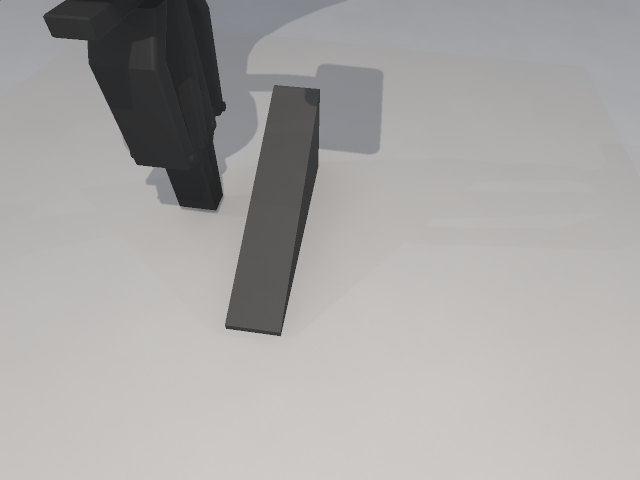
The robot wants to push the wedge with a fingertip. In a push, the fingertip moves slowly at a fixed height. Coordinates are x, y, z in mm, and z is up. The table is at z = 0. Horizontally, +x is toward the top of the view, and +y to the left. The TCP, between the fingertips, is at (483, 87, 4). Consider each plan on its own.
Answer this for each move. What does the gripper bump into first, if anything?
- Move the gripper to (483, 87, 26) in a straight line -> Nothing
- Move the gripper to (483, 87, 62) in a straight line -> Nothing
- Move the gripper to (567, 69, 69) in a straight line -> Nothing
